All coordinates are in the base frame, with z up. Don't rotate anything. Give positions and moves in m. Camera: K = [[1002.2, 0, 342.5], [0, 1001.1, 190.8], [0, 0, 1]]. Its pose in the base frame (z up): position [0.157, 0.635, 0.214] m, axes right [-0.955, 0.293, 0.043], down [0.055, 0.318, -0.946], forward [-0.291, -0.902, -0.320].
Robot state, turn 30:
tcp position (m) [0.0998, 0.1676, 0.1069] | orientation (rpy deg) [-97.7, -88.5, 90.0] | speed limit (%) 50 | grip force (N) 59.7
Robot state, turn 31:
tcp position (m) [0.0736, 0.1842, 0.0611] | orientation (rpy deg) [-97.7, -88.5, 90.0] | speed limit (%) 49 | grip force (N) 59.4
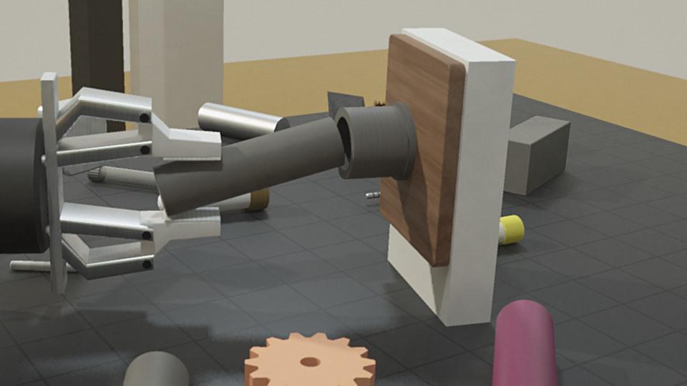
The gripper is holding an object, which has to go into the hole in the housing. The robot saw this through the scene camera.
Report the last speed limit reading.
49%
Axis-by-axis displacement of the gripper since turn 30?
[-0.0262, 0.0166, -0.0458]
